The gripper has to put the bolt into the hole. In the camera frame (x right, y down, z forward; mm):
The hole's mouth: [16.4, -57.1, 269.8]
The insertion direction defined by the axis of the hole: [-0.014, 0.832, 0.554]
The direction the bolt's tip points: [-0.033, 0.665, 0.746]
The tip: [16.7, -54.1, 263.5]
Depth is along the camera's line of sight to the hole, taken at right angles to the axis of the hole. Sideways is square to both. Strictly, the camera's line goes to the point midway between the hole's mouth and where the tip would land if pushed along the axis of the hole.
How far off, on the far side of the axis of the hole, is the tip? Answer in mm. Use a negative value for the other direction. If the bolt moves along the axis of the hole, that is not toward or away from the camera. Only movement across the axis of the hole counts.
-6.9
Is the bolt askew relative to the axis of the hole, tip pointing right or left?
left
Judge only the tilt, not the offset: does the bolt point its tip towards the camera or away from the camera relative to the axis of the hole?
away
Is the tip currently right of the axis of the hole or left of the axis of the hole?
right
